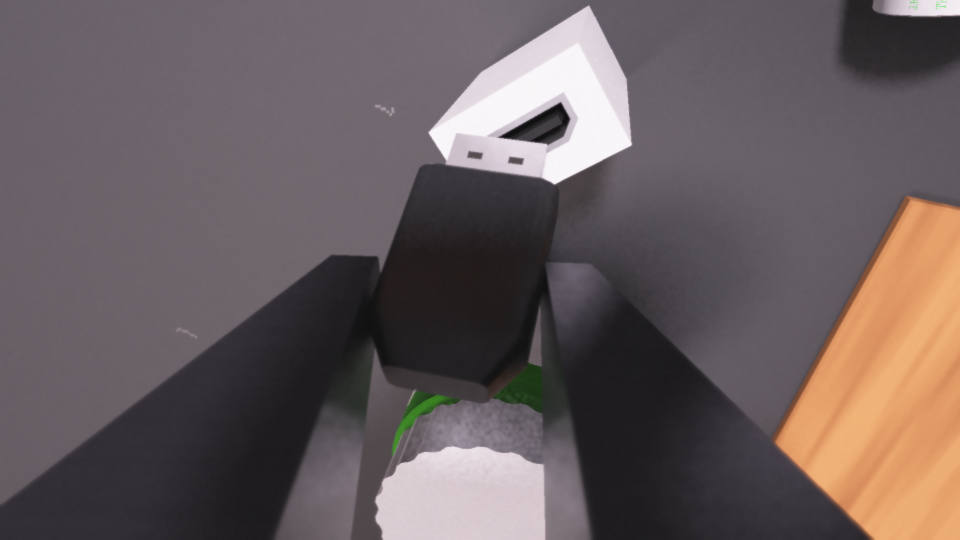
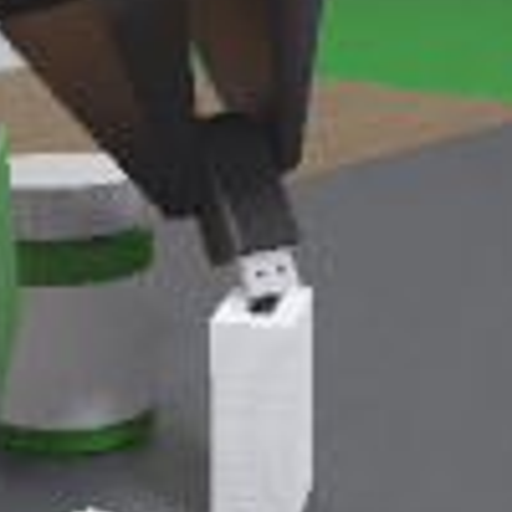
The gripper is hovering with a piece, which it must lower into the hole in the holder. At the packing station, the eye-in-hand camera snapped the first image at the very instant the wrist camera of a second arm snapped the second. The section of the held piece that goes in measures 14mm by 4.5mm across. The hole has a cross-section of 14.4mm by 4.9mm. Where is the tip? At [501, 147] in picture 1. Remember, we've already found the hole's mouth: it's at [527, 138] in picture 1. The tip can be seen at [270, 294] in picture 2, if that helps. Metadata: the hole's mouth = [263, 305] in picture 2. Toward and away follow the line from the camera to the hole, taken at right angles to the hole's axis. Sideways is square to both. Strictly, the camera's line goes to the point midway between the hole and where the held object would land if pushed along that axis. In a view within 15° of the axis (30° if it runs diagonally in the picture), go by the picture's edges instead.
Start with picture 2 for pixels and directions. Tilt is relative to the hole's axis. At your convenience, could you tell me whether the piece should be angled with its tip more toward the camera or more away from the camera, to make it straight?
Away
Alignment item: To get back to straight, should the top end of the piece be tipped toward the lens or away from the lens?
The top end should be tipped 22° toward the lens.
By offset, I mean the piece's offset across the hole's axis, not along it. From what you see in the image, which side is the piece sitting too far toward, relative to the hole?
The right
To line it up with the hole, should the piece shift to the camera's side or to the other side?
the camera's side
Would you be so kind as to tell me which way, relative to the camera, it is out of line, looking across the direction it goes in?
Away from the camera
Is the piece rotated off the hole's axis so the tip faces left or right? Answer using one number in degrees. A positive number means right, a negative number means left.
18
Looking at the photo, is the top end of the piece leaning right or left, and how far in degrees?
Left, 18°
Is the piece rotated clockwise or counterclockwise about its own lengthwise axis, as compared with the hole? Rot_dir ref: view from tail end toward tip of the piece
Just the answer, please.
clockwise
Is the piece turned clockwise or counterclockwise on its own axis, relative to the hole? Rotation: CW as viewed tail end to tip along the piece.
clockwise
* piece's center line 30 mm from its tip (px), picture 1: [454, 316]
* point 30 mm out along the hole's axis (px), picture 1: [495, 218]
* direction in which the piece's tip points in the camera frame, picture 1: [0.22, -0.83, 0.52]
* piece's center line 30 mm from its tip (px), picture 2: [226, 160]
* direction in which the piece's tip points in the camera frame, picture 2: [0.32, 0.94, -0.16]
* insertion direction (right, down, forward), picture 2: [0.00, 0.98, 0.20]
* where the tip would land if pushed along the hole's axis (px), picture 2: [270, 300]
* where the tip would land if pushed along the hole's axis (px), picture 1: [502, 145]
